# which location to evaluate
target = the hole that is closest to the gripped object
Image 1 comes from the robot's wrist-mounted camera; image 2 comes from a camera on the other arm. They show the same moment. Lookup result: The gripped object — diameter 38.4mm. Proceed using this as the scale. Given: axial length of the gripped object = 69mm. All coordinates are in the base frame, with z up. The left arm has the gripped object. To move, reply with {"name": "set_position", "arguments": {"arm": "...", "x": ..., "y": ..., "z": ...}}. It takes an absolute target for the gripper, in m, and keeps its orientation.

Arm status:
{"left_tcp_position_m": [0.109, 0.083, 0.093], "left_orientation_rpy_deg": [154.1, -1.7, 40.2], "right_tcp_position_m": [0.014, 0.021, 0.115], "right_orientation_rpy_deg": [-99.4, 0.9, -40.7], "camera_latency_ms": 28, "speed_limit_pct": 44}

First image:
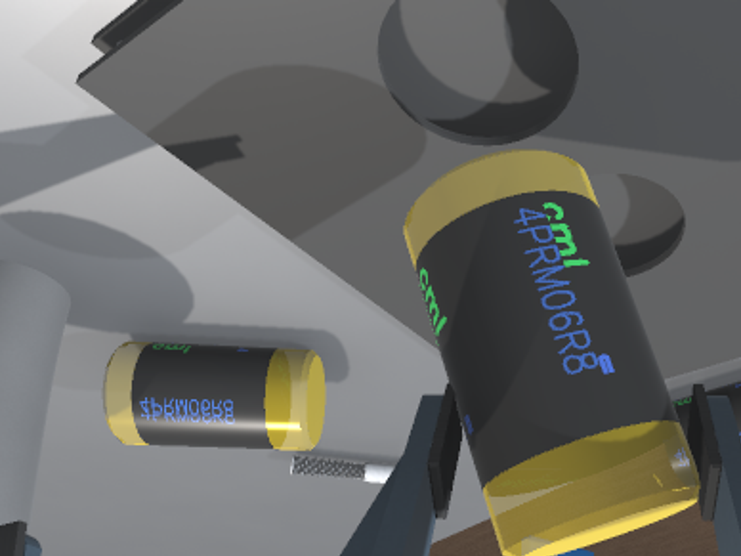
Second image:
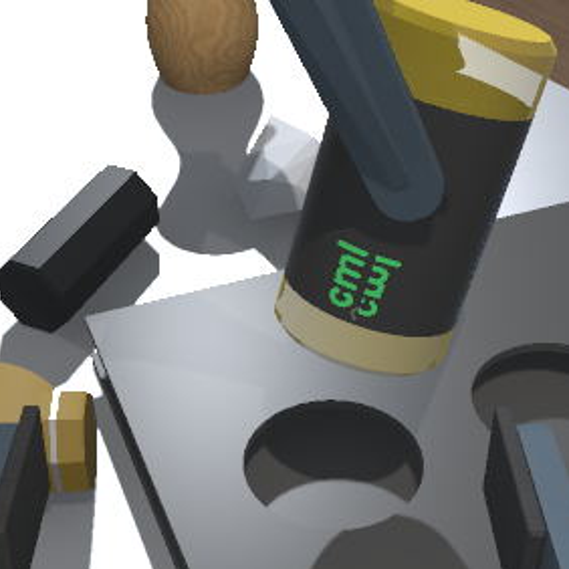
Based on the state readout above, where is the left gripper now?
[0.109, 0.083, 0.093]

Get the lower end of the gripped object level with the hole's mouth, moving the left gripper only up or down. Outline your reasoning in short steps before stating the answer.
Now at [0.109, 0.083, 0.093]
Move by [0.000, 0.000, -0.036]
x: 0.109 + 0.000 = 0.109
y: 0.083 + 0.000 = 0.083
z: 0.093 - 0.036 = 0.057
Answer: {"name": "set_position", "arguments": {"arm": "left", "x": 0.109, "y": 0.083, "z": 0.057}}

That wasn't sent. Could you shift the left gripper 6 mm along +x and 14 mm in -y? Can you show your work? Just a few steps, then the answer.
Now at [0.109, 0.083, 0.093]
Move by [0.006, -0.014, 0.000]
x: 0.109 + 0.006 = 0.115
y: 0.083 - 0.014 = 0.069
z: 0.093 + 0.000 = 0.093
Answer: {"name": "set_position", "arguments": {"arm": "left", "x": 0.115, "y": 0.069, "z": 0.093}}
